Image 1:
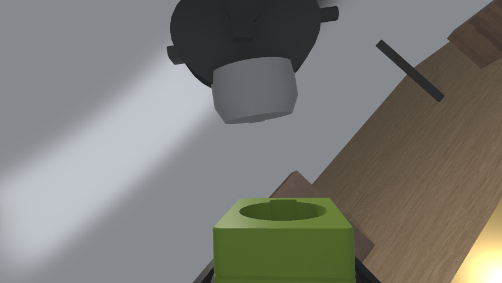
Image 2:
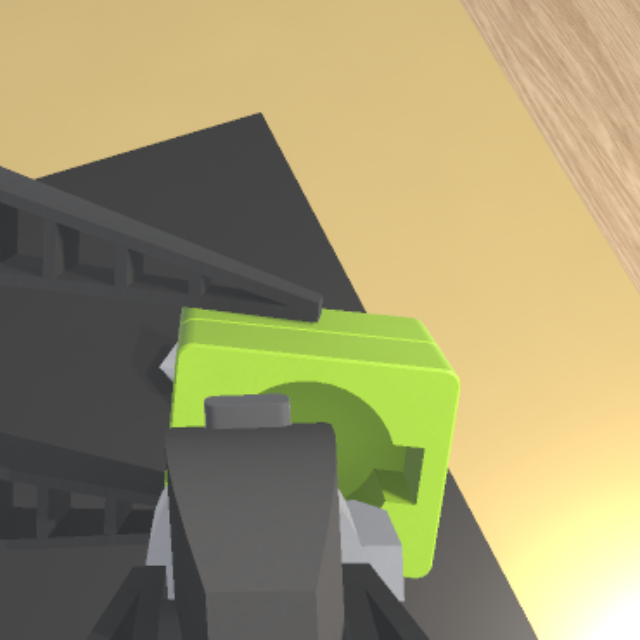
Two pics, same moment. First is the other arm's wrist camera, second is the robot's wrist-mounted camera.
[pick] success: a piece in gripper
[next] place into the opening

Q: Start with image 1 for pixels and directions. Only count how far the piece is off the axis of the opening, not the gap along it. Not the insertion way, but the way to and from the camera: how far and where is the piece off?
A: 9 mm too close to the camera

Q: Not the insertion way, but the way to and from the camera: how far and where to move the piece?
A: 9 mm farther from the camera

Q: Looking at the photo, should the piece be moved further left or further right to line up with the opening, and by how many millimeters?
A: Further right, 6 mm

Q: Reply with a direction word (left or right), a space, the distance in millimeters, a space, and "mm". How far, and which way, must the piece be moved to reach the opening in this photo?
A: right 6 mm

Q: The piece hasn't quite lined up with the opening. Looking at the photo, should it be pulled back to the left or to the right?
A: It should be pulled back to the right.

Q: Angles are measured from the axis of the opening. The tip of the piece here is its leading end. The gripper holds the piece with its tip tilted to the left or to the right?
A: The tip is tilted to the right.

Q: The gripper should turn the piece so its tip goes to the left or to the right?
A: So the tip goes to the left.

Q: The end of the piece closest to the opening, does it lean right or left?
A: It leans right.
